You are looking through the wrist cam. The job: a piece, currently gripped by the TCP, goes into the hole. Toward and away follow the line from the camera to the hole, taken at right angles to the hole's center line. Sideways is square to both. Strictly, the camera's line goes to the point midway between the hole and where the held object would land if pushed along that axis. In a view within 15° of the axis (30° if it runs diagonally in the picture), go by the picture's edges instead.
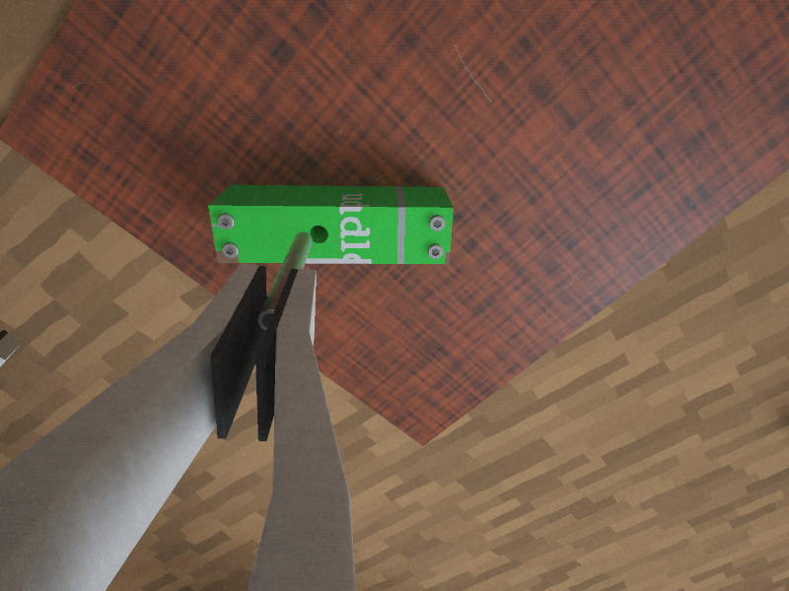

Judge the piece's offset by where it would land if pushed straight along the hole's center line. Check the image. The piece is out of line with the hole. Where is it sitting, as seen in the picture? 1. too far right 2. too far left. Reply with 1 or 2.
2
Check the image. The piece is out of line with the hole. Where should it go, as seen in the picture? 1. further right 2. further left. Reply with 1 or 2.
1
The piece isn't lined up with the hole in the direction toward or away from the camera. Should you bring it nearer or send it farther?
Farther
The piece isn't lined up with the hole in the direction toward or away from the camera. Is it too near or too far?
Too near
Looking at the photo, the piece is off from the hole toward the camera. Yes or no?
Yes
